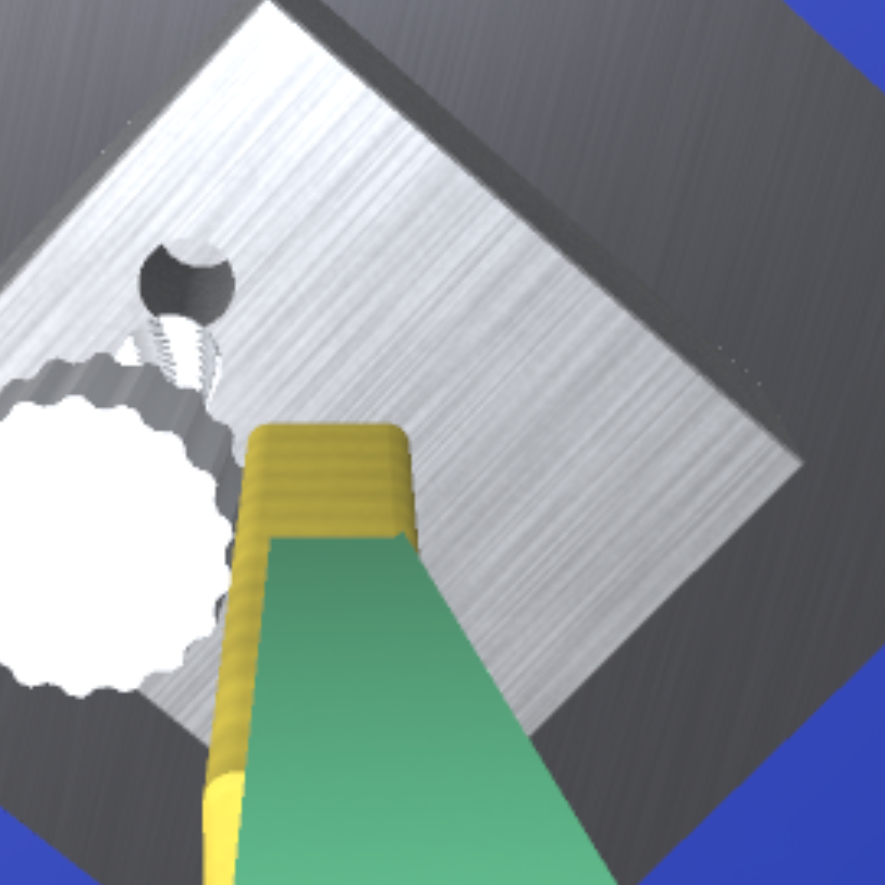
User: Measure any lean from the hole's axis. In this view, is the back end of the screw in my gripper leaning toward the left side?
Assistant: Yes
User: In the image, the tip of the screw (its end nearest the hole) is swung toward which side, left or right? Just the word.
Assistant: right
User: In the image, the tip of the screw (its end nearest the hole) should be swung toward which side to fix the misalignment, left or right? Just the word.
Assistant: left
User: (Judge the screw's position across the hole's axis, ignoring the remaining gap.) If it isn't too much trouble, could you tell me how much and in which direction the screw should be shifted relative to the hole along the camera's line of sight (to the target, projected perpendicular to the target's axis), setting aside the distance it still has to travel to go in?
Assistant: 3.4 mm away from the camera
